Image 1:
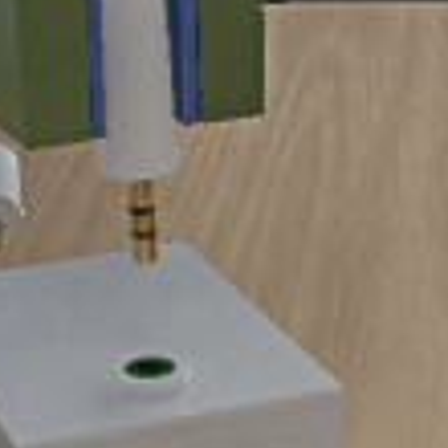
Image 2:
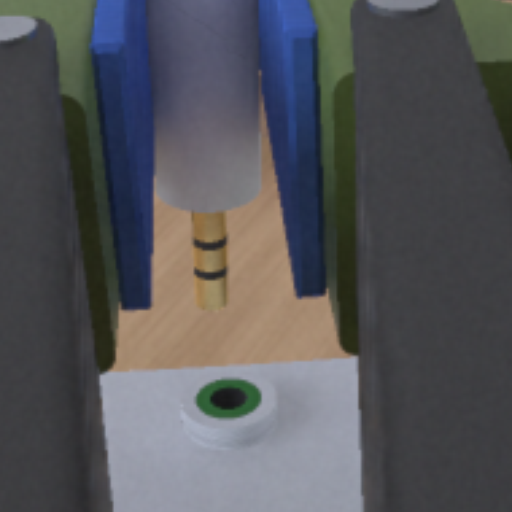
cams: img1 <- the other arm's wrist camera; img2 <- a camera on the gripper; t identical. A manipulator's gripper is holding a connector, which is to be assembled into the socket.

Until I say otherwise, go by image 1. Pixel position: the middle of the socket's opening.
x=150, y=367

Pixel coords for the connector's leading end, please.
x=146, y=262

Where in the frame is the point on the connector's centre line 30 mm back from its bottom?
x=129, y=52

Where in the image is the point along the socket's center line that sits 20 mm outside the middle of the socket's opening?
x=144, y=233

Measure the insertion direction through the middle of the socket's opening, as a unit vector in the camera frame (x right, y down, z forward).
[0.06, 0.93, 0.37]

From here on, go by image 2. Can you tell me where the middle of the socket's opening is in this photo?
x=228, y=398

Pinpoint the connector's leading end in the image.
x=211, y=305

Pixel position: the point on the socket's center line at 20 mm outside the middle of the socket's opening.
x=217, y=246

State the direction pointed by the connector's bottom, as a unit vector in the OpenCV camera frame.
[0.05, 0.90, 0.44]

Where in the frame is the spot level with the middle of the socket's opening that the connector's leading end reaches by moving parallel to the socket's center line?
x=220, y=414

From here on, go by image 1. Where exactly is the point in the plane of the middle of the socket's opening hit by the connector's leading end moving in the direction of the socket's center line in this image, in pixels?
x=150, y=359

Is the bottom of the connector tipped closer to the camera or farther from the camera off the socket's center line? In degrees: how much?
Farther, 1 degree

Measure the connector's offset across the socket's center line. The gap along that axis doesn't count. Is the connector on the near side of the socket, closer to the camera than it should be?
No

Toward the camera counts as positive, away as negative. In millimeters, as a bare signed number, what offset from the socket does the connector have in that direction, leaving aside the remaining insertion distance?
-3

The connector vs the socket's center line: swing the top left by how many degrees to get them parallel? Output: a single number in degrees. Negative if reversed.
-2
